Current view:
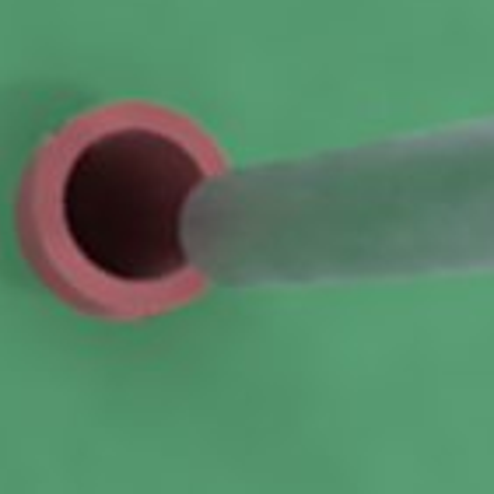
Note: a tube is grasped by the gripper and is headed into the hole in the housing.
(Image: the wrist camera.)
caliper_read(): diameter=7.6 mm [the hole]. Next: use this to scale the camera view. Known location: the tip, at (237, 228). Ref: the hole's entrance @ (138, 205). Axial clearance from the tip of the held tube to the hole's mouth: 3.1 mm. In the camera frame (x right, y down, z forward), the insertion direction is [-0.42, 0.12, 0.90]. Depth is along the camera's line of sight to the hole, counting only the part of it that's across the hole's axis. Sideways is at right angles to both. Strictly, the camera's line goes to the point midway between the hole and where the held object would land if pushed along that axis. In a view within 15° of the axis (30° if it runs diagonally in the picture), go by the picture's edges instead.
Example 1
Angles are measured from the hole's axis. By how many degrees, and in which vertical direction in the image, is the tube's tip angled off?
4° up
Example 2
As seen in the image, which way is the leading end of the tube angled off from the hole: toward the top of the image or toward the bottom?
top
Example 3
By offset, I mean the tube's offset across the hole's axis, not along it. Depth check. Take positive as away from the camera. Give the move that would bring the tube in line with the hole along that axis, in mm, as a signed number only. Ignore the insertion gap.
-3
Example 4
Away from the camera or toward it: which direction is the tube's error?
Away from the camera.
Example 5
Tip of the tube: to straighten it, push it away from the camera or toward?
Toward
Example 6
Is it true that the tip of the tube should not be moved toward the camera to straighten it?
No
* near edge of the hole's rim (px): (68, 233)
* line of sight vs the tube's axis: 19°
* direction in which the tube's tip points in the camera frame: [-0.40, 0.03, 0.91]
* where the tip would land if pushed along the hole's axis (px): (215, 236)
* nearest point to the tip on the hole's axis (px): (158, 196)
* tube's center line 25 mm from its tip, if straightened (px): (454, 145)
